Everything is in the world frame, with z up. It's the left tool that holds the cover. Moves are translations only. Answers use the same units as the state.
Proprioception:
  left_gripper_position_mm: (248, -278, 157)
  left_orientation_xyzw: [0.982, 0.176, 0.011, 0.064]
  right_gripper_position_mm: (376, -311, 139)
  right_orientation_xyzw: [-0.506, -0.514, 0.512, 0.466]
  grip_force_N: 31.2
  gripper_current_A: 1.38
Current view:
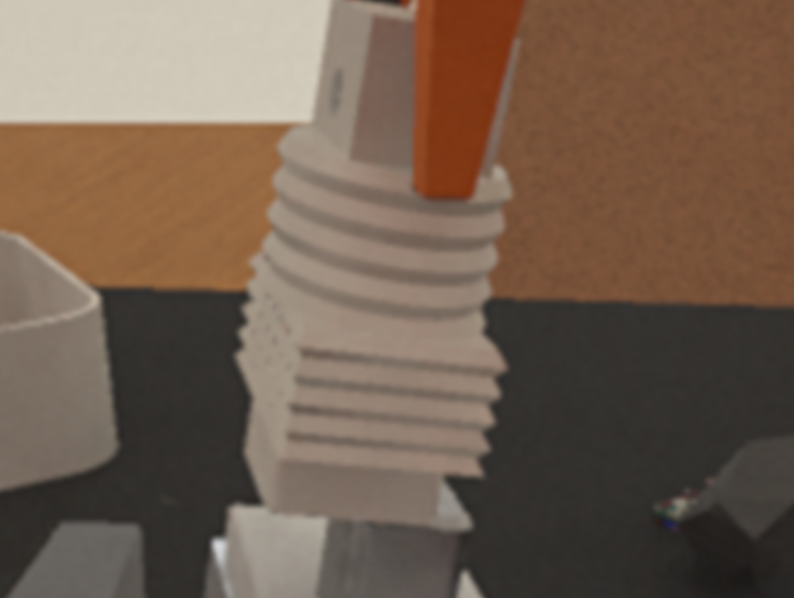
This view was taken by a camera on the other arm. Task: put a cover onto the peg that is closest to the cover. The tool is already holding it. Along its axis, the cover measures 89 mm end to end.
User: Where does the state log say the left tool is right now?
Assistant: (248, -278, 157)

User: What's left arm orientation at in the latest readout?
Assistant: [0.982, 0.176, 0.011, 0.064]
